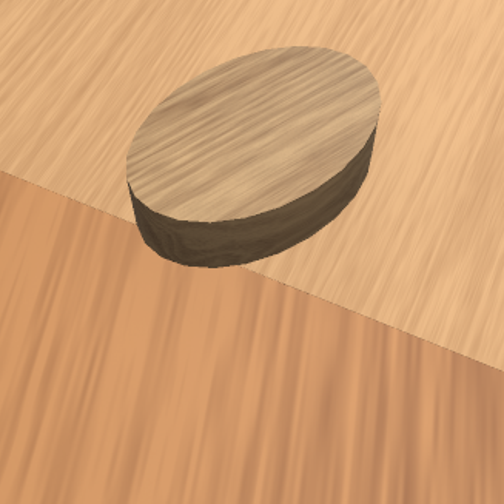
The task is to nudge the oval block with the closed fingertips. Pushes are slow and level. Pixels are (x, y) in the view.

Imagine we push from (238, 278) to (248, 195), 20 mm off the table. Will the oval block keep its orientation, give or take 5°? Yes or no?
Yes
